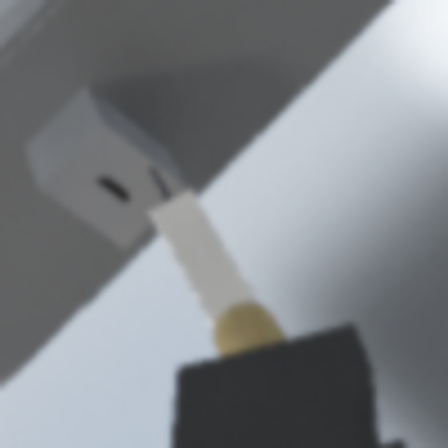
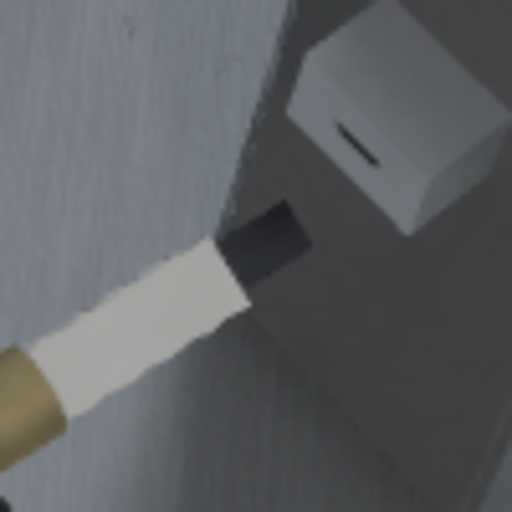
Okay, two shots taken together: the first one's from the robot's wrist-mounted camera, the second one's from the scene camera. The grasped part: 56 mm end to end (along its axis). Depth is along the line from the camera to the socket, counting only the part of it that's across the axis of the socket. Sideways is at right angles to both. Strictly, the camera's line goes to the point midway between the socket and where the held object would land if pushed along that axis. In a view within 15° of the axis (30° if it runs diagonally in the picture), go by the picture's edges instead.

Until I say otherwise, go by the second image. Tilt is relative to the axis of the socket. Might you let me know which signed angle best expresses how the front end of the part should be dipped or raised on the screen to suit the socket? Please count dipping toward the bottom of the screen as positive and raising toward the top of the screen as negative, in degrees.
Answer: -5°

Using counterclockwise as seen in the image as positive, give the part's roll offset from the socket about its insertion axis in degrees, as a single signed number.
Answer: -22

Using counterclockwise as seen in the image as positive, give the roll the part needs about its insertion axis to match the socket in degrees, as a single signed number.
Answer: 22

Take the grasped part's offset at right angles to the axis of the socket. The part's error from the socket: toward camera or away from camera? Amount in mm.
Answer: Away from camera, 5.2 mm.

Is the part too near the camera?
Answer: No

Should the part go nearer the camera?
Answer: Yes

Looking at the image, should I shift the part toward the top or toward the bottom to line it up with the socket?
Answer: Shift it toward the top of the image.
